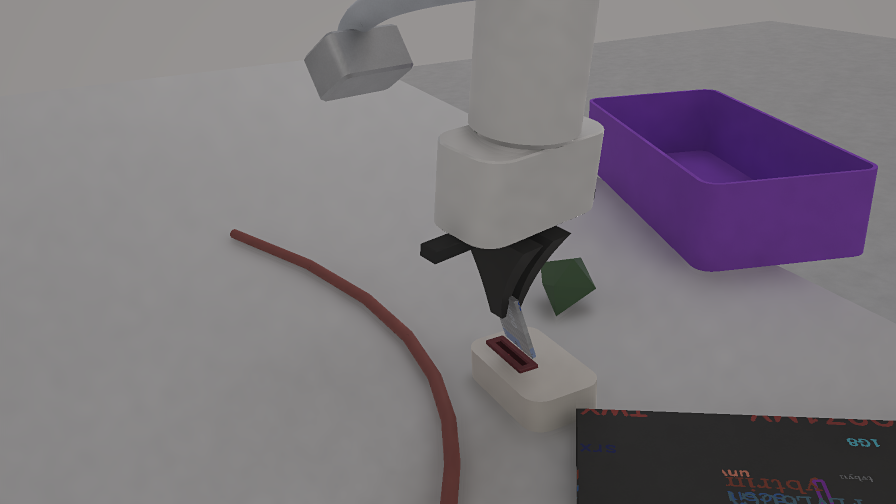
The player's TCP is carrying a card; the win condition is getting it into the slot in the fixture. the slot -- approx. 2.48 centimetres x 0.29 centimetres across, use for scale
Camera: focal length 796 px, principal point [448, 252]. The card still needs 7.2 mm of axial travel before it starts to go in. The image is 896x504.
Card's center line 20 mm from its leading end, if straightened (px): [520, 307]
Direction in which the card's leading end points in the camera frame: [0.30, 0.82, 0.49]
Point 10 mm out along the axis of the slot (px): [510, 333]
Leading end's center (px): [520, 346]
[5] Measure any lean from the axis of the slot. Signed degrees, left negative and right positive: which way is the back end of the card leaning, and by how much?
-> -14°
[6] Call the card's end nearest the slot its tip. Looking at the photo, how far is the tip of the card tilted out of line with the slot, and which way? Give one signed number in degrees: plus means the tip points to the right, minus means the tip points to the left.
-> 14°
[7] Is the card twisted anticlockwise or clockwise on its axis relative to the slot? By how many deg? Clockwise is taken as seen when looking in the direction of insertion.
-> Clockwise, 1°
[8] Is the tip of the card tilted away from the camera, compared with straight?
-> Yes
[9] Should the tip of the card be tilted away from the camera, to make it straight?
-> No
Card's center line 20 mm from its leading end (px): [509, 312]
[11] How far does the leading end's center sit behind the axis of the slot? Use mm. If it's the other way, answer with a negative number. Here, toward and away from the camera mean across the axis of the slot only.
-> -7.2
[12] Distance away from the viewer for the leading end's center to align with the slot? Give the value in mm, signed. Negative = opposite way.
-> 7.2
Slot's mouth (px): [511, 351]
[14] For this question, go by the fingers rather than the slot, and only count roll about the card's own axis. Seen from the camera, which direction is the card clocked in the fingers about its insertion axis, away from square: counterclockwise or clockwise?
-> clockwise
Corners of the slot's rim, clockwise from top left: [495, 341], [500, 339], [527, 362], [522, 364]
